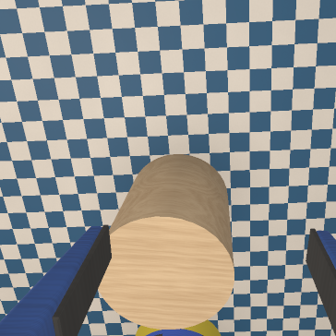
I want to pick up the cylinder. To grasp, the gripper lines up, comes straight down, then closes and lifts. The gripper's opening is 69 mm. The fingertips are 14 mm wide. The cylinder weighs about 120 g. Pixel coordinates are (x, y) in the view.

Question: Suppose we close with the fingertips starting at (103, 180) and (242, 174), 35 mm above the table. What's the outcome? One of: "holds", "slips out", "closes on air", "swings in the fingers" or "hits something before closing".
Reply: slips out
